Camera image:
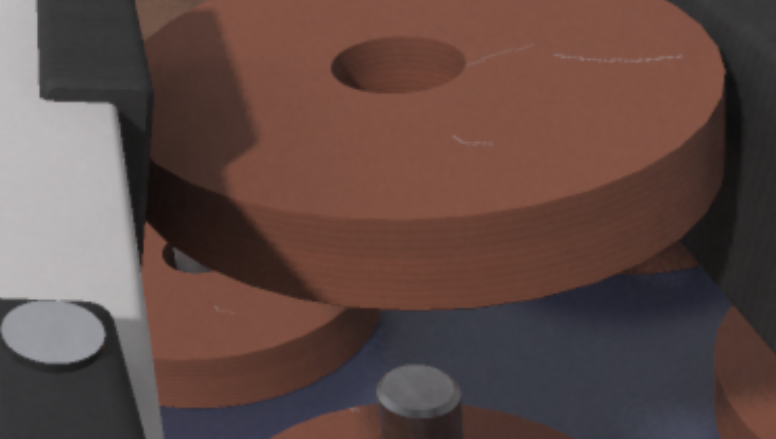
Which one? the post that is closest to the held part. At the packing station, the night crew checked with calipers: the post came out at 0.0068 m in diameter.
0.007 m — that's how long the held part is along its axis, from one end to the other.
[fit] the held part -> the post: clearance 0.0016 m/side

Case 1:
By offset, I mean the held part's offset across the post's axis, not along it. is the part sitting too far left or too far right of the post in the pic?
too far right
